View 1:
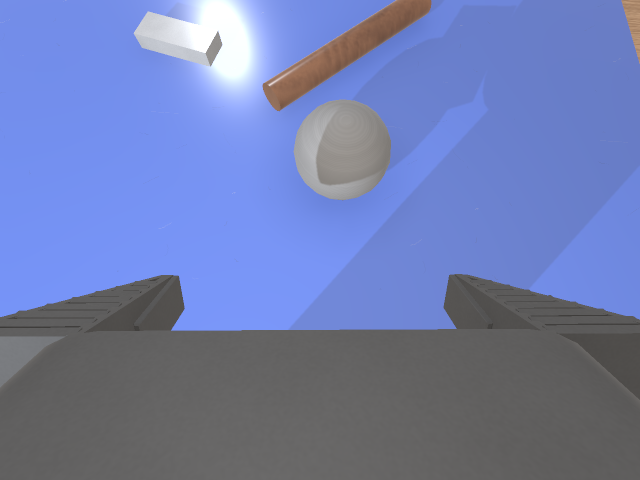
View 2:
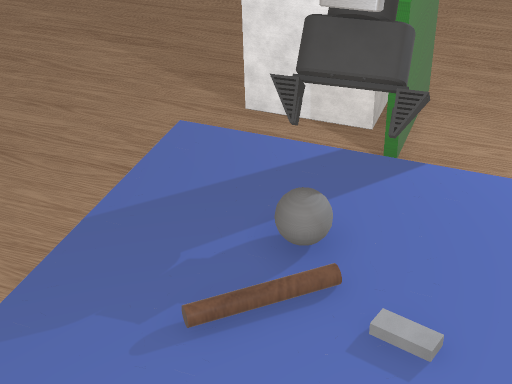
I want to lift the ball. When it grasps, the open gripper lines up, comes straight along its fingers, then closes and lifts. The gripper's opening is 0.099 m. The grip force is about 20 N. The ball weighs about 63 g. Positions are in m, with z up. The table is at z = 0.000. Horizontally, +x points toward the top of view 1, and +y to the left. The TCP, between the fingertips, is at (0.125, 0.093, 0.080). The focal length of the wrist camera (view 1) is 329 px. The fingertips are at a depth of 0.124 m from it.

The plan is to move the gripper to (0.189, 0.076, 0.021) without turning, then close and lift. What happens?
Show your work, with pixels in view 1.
Open fingertips: (262, 201) and (425, 201)
Their height above the table: 0.021 m
Way in: clear.
The fingers overlap it by 0.009 m from their tips.
They meet a corner or a slope.
That's too steep for friction to hold.
Answer: It slips out as the fingers close.

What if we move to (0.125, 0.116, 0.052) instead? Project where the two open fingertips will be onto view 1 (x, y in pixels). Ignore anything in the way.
(154, 301) and (372, 300)

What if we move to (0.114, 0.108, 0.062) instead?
(161, 324) and (398, 322)
